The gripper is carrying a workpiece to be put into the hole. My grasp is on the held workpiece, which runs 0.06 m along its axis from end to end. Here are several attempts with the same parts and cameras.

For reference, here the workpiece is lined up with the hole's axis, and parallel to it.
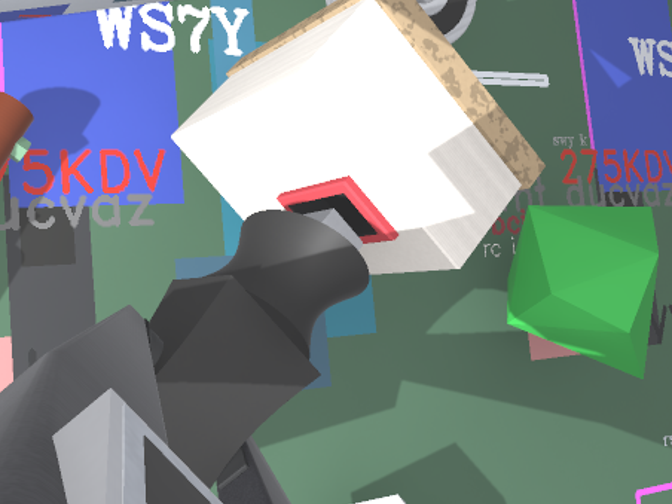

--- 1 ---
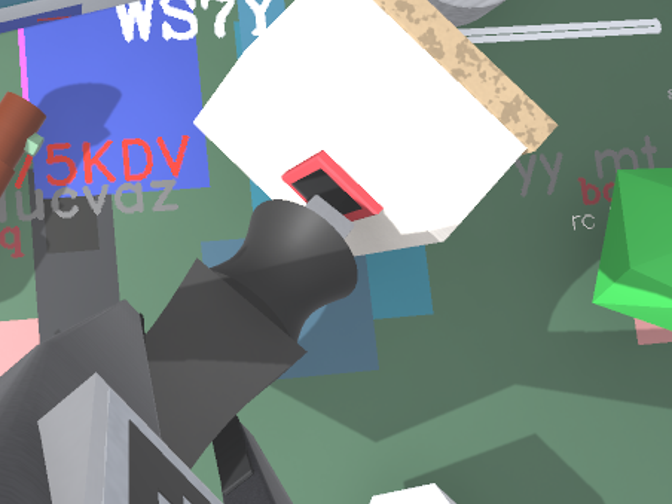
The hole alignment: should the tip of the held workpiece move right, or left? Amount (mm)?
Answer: Left, 3.5 mm
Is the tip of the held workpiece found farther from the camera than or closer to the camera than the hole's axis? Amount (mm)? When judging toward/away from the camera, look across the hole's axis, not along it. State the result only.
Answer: Farther, 2.0 mm
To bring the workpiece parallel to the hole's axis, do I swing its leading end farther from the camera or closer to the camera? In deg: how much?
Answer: Closer, 9°
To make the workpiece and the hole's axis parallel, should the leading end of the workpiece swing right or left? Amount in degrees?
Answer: Right, 1°
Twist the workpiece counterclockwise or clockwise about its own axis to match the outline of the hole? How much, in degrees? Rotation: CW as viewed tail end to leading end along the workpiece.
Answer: Clockwise, 13°

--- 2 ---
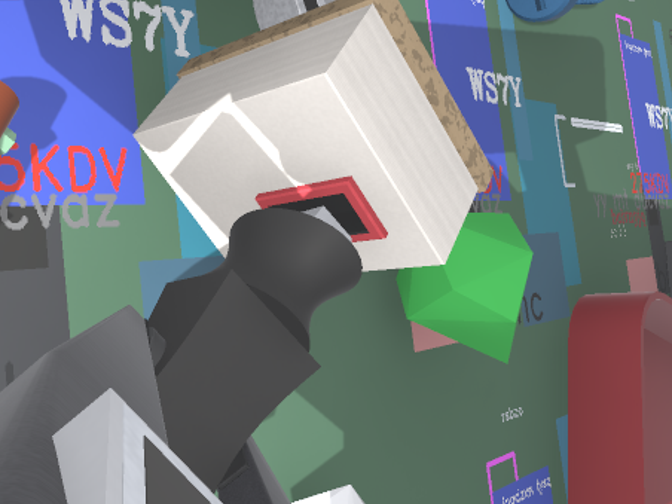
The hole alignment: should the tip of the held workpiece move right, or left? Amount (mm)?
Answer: 0.0 mm
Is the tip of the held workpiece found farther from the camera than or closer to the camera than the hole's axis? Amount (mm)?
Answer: Farther, 0.1 mm
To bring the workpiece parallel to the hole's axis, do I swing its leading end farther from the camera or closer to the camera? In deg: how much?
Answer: Farther, 6°
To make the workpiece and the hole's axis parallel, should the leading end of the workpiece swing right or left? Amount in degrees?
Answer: Left, 6°
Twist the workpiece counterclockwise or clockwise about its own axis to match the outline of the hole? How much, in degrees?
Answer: Clockwise, 12°

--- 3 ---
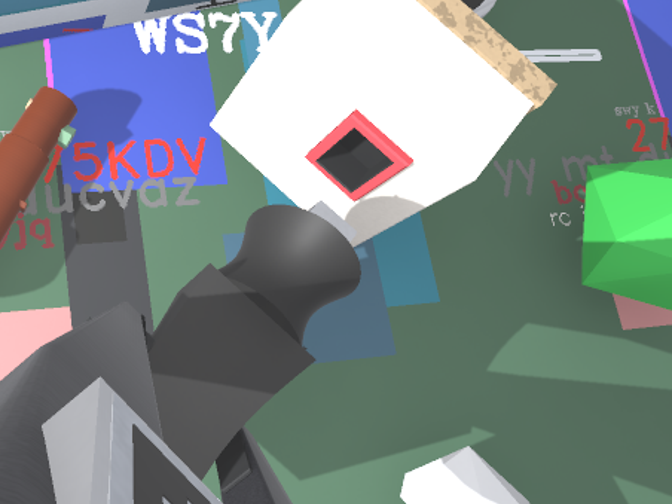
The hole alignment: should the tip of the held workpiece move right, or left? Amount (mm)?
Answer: Left, 3.4 mm
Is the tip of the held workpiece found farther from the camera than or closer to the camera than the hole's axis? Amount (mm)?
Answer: Closer, 2.7 mm
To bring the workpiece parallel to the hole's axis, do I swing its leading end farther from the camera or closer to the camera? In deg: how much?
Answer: 0°
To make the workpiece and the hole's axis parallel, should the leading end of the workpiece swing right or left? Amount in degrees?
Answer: 0°
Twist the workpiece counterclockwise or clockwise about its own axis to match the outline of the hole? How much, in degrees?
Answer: Clockwise, 1°
